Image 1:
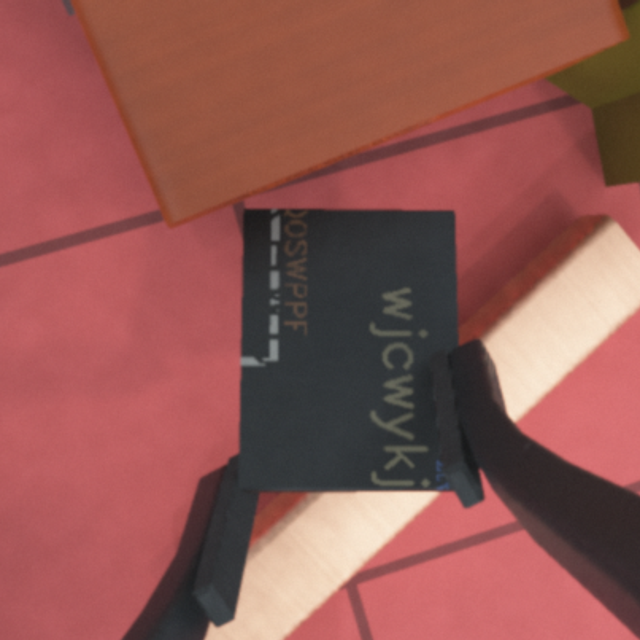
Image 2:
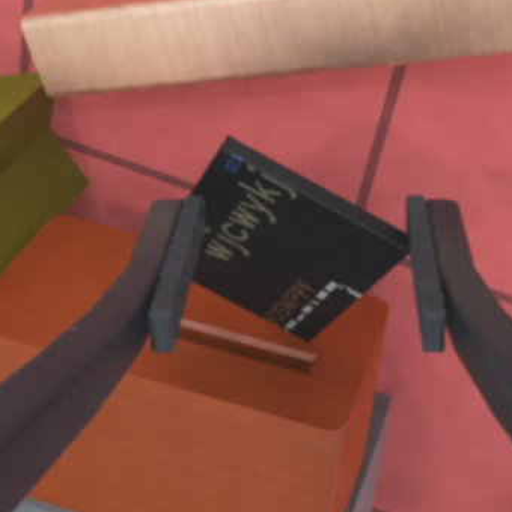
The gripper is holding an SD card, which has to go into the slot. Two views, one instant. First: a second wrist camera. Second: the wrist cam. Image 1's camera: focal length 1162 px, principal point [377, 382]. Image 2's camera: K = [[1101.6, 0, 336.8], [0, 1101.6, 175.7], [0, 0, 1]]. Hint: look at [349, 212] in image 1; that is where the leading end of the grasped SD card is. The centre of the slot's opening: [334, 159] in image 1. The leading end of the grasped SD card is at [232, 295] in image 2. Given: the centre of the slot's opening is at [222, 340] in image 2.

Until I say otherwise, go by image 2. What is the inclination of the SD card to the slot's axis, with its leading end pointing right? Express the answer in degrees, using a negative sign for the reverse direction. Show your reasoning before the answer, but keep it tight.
Leading end at [232, 295]
30 mm back along its center line: [314, 201]
If it were straight, that would be at [246, 101]
The difference has a component of 71.3 px right
At about 8.7 px/mm, that's 71.3 / 8.7 = 8.2 mm
Its back end leans asin(8.2 / 30) = 16° that way, so its leading end points left
Answer: -16
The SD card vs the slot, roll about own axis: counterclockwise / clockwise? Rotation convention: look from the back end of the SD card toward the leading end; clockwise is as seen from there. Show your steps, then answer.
Across its leading end, its midline runs from [152, 253] to [310, 336]
Matched to the slot, that would run from [154, 250] to [309, 339]
So it's rolled about 2° counterclockwise
Answer: counterclockwise
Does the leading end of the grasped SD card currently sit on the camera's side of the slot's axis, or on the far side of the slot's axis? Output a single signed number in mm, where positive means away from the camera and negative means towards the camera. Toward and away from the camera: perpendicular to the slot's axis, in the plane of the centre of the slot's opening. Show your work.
Image 2: leading end at [232, 295], slot at [222, 340]
Image 1: leading end at [349, 212], slot at [334, 159]
Let g be the gap along the axis, d the offset away from image 2's camera, and s the offset to the right in image 2
s ≈ 1.0 mm
In image 2 it looks 5.9 mm out along the axis: 0.74 g + 0.67 d = 5.9
In image 1 it looks 6.1 mm out along the axis: 1.0 g + 0.02 d = 6.1
Solving: g = 6.1 mm, d = 2.1 mm
Answer: +2.1
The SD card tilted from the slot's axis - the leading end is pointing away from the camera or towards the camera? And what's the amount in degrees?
away, 28°
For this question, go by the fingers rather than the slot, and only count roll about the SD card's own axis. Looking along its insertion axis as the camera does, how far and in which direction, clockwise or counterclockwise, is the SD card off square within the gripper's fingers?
It's 21° clockwise off square in the fingers.
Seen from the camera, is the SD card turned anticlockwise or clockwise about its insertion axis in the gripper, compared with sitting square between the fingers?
Clockwise
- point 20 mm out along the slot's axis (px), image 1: [400, 325]
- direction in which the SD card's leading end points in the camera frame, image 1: [-0.01, -0.97, 0.24]
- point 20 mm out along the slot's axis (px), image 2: [230, 220]
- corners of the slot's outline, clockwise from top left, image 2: [141, 310], [311, 357], [305, 370], [133, 322]
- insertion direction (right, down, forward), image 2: [-0.11, 0.83, 0.55]
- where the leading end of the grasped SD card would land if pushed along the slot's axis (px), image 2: [230, 329]
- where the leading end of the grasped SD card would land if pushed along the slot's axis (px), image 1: [329, 162]
